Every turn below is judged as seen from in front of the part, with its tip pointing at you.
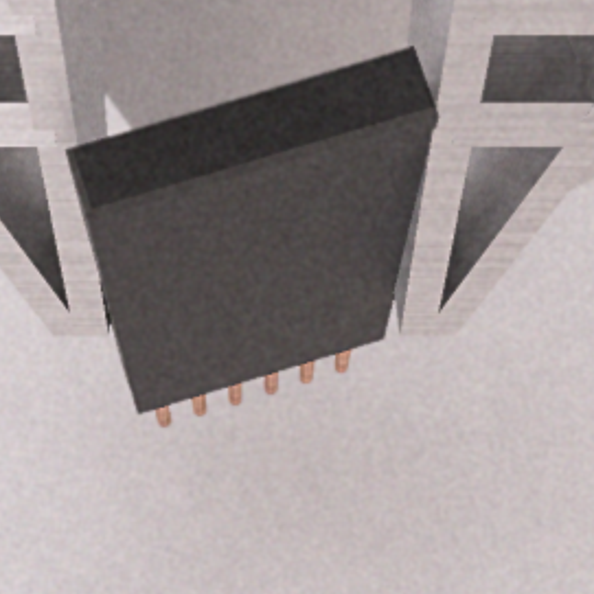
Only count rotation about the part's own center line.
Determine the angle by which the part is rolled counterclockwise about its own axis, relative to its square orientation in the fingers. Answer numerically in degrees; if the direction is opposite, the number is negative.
-18

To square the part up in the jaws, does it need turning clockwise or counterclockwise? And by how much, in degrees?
Counterclockwise, 18 degrees
